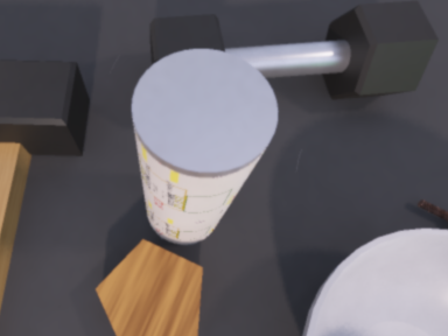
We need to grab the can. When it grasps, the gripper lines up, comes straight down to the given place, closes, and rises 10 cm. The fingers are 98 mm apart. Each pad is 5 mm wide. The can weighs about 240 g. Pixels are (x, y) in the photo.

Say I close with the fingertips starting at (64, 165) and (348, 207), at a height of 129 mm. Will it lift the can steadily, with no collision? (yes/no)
no
